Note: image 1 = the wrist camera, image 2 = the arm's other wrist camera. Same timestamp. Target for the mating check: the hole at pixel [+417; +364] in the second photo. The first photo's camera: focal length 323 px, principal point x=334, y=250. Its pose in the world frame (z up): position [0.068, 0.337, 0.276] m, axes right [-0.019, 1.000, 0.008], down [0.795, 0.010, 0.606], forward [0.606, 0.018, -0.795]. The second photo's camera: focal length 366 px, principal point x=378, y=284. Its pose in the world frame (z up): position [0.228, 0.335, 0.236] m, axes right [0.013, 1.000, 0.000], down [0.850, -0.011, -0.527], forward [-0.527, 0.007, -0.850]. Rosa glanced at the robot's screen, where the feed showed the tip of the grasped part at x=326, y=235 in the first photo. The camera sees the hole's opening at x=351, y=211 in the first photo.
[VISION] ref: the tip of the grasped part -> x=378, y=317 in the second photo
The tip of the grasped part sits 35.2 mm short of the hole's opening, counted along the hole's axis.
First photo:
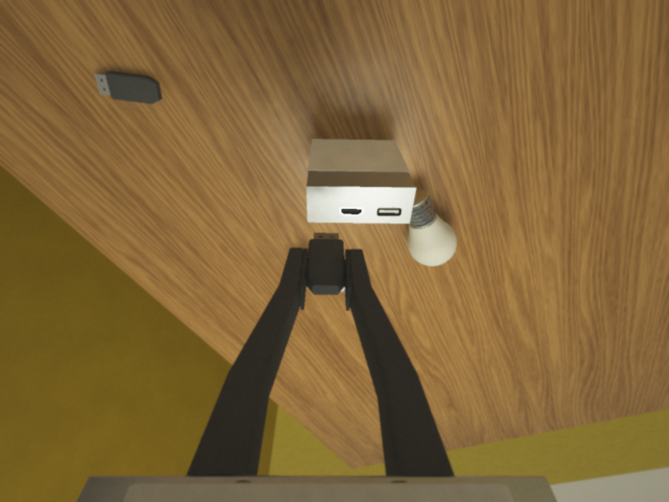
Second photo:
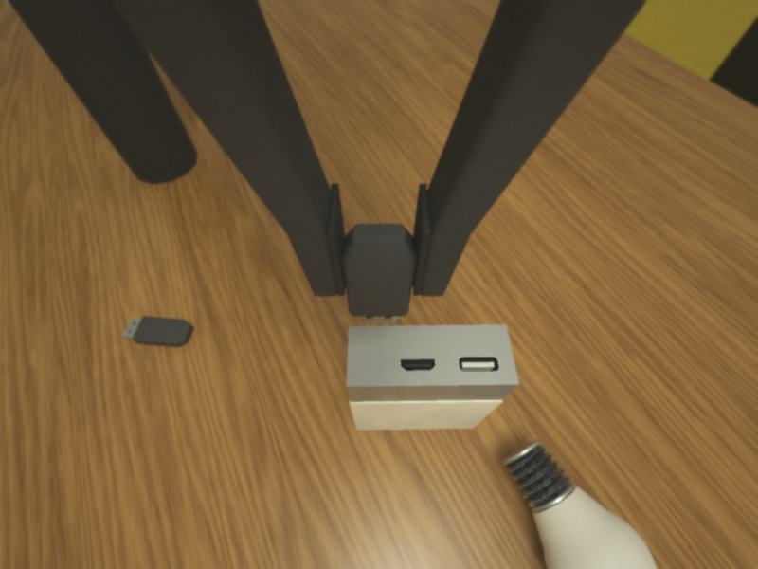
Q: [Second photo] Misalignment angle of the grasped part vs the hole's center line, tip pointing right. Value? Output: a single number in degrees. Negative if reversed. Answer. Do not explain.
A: 0
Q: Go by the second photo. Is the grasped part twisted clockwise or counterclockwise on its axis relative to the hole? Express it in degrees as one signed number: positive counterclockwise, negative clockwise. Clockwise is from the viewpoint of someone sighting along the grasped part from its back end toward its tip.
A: -1
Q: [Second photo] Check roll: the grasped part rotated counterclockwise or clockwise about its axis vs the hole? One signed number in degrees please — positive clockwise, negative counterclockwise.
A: 1
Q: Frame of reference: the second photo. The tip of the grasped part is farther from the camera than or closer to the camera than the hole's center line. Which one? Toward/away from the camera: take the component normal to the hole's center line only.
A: Farther
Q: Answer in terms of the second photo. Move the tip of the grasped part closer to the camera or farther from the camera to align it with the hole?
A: Closer
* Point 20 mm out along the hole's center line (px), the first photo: x=352, y=228
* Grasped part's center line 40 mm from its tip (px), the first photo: x=325, y=284
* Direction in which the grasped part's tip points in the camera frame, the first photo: [-0.01, -0.61, 0.79]
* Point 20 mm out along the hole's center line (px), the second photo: x=422, y=346
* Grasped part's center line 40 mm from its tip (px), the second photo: x=379, y=243
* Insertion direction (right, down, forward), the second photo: [0.00, 0.53, 0.85]
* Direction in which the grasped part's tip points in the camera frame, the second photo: [0.00, 0.53, 0.85]
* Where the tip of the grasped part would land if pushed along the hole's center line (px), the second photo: x=378, y=354
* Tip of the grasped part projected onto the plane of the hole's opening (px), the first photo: x=326, y=205
